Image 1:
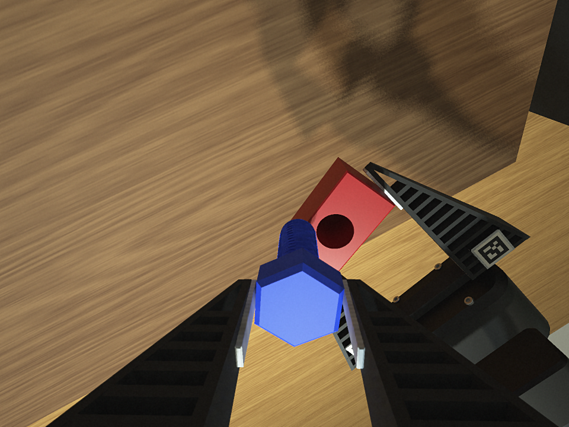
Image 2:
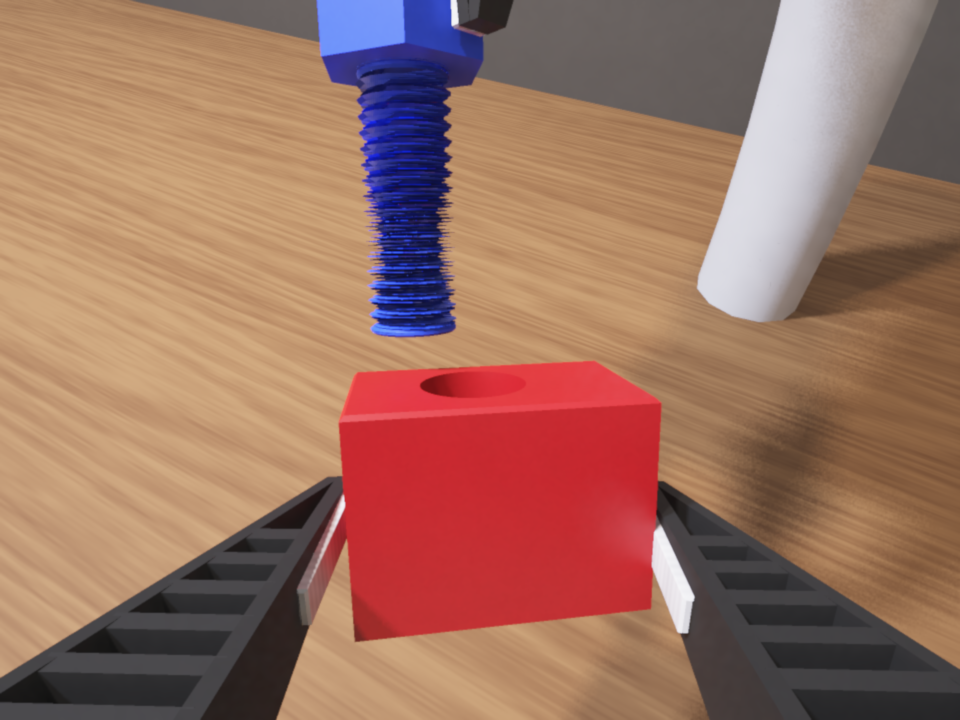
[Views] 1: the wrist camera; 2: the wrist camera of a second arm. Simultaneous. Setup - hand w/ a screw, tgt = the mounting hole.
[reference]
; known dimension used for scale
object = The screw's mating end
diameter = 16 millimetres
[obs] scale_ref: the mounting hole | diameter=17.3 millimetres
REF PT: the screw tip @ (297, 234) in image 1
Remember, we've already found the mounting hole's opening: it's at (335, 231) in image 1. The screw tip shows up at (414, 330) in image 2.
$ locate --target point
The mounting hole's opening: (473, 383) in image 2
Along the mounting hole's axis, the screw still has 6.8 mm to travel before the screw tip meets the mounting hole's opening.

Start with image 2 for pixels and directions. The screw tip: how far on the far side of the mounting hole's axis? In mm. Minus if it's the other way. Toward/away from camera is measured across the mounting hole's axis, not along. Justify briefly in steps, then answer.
Image 2: tip at (414, 330), mounting hole at (473, 383)
Image 1: tip at (297, 234), mounting hole at (335, 231)
Let g be the gap along the axis, d the offset away from image 2's camera, and s the offset to the right in image 2
s ≈ -9.8 mm
In image 2 it looks 9.9 mm out along the axis: 0.97 g + 0.25 d + 0.01 s = 9.9
In image 1 it looks -2.9 mm out along the axis: 0.4 g - 0.76 d - 0.52 s = -2.9
Solving: g = 6.7 mm, d = 14.0 mm
So: 14.0
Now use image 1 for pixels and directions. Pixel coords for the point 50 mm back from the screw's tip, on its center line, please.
(298, 300)
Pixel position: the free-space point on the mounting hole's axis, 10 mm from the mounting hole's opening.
(337, 240)
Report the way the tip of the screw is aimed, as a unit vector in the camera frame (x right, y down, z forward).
[0.04, -0.33, 0.94]
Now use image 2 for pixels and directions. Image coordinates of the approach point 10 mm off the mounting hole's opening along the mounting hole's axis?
(471, 322)
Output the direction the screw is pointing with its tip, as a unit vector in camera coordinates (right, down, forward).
[0.02, 0.98, 0.21]
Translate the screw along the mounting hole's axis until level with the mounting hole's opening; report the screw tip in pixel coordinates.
(415, 366)
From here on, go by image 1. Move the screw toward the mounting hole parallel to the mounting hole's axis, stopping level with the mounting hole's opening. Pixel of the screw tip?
(297, 229)
